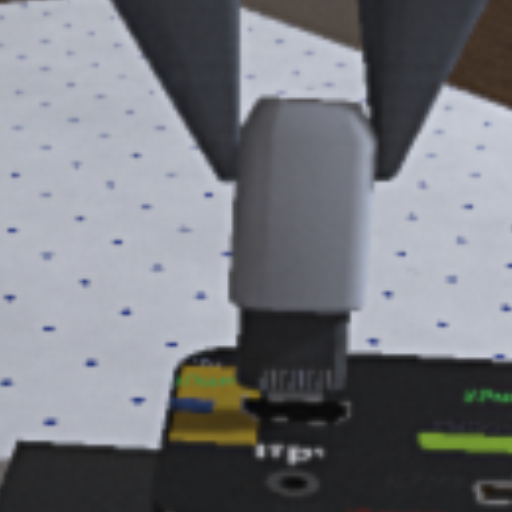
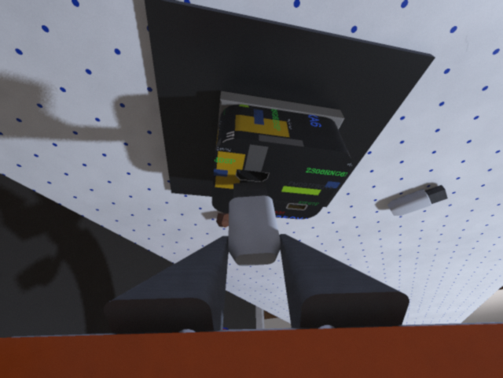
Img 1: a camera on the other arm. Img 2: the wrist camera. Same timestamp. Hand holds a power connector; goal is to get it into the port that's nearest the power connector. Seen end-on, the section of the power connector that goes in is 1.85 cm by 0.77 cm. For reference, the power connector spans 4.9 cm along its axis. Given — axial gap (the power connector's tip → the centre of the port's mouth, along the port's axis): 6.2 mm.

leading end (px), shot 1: (291, 387)
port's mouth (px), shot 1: (295, 410)
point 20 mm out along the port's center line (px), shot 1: (301, 305)
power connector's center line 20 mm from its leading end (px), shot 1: (298, 272)
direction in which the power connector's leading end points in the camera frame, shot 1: [-0.07, 0.98, 0.21]
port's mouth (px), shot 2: (251, 176)
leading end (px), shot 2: (249, 187)
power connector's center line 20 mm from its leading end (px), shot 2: (251, 211)
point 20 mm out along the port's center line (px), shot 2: (252, 203)
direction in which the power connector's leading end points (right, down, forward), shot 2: [-0.06, -0.63, 0.78]
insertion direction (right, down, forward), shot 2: [-0.02, -0.76, 0.64]
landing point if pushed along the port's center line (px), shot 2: (249, 179)
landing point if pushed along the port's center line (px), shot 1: (289, 419)
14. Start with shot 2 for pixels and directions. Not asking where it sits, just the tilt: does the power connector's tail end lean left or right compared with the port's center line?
right
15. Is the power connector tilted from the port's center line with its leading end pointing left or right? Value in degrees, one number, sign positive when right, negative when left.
-2
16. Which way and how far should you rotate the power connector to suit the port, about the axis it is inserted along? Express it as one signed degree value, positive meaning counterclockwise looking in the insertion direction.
-11°
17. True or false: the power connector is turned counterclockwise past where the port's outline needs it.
True
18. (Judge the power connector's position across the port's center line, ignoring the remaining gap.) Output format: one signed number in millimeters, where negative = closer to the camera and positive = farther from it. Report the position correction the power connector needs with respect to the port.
-3.1
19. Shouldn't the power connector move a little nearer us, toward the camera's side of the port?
Yes
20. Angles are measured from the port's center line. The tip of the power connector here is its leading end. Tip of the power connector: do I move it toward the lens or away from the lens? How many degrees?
Toward the lens, 11°
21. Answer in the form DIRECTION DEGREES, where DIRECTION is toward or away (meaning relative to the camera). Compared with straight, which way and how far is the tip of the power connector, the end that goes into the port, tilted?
away 11
